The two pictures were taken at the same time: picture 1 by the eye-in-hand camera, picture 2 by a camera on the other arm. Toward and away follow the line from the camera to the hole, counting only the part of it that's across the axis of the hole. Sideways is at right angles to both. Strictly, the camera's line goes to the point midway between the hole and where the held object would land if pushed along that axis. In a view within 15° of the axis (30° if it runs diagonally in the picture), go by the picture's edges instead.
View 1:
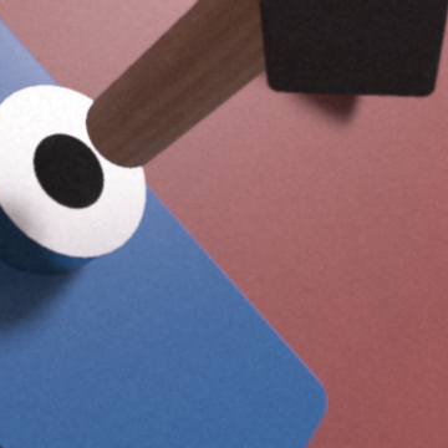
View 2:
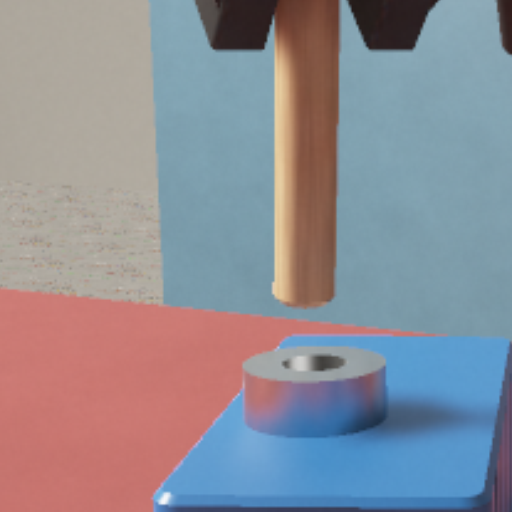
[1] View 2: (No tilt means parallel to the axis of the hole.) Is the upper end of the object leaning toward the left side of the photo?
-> No
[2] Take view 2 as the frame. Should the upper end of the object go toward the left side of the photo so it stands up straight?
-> Yes
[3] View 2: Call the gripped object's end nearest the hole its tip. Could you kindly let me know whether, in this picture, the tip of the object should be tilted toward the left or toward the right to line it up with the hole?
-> The tip should be tilted toward the right.
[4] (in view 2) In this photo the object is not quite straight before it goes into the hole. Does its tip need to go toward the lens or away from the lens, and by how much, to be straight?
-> Toward the lens, 5°
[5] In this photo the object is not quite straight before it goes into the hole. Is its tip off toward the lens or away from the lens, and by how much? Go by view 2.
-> Away from the lens, 5°
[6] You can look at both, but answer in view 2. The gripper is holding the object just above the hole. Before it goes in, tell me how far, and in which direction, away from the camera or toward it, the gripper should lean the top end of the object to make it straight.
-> 5 degrees, away from the camera
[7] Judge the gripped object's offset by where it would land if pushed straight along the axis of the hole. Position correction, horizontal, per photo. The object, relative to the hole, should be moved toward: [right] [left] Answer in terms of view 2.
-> Right
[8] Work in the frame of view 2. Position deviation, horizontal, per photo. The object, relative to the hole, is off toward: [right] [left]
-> Left
